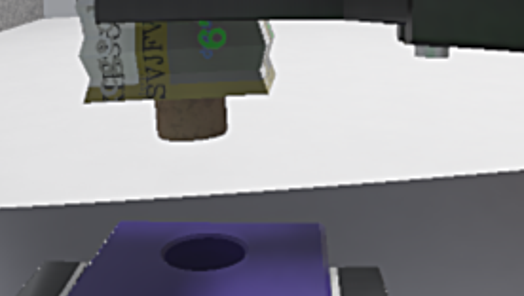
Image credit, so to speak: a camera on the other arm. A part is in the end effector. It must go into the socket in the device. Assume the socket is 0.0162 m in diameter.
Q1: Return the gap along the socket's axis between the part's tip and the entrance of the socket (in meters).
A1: 0.0220
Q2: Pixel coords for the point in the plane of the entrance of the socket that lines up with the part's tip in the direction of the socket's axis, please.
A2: (198, 238)
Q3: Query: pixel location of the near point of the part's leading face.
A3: (192, 141)
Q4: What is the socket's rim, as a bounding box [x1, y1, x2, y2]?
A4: [163, 234, 245, 269]
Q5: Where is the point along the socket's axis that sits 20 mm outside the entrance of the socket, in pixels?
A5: (198, 153)
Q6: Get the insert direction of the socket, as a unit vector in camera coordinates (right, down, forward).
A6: [0.00, 0.96, 0.28]
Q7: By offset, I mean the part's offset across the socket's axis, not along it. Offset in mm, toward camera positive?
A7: -6.3 mm
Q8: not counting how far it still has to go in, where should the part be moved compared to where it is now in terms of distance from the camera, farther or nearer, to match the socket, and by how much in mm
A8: nearer, 6.3 mm
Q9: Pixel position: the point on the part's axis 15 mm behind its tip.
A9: (187, 57)
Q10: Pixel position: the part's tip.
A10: (192, 134)
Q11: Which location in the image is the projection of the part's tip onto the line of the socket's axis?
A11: (198, 142)
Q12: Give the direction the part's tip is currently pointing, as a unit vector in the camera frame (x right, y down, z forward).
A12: [0.03, 0.97, 0.24]
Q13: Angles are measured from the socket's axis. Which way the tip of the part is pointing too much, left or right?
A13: It points too much to the right.
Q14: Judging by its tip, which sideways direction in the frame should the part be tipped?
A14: Left
